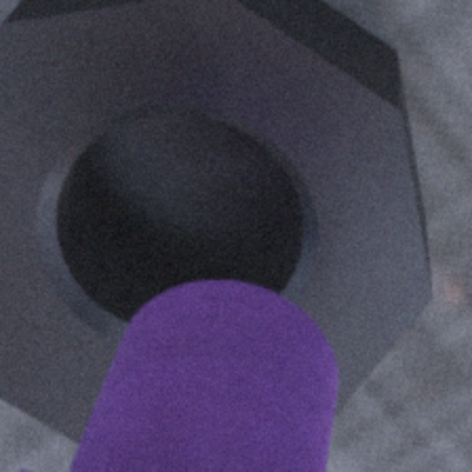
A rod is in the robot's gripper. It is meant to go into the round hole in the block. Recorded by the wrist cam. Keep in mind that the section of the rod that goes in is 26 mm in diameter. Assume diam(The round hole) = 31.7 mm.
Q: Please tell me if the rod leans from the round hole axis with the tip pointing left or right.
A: Right
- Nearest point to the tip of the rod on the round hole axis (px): (160, 294)
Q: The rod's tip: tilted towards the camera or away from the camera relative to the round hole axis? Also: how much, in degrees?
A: Towards, 4.5°
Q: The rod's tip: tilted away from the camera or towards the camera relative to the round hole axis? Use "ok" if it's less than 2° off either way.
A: Towards
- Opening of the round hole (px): (177, 235)
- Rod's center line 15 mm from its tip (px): (205, 456)
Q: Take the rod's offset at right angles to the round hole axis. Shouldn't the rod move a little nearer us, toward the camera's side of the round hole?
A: Yes
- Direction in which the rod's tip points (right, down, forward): [0.07, -0.35, 0.93]
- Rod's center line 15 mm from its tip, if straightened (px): (214, 449)
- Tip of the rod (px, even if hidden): (229, 365)
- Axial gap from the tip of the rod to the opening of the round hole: 13.6 mm
